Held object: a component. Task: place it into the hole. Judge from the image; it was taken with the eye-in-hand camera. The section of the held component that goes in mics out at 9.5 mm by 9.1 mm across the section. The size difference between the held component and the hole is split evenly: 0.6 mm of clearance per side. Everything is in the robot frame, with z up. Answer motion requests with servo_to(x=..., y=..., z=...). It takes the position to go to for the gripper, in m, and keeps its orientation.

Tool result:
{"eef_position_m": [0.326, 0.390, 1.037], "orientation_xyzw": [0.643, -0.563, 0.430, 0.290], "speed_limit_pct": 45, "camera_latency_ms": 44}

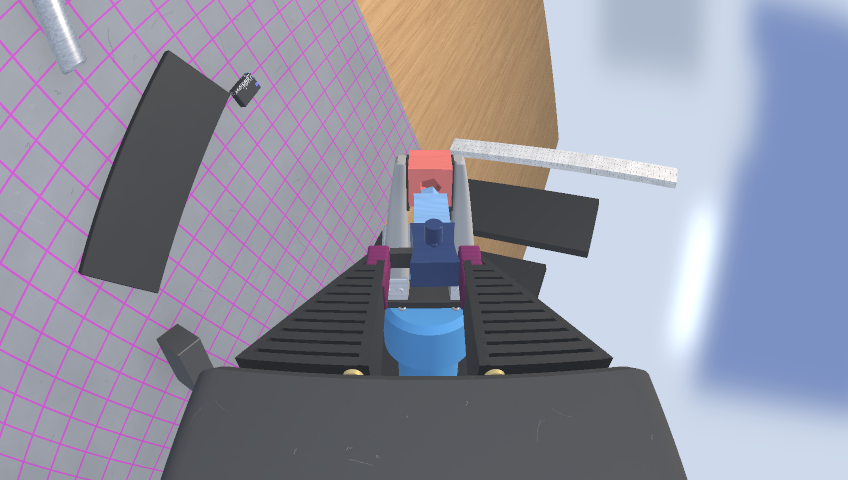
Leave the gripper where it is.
servo_to(x=0.326, y=0.390, z=1.037)
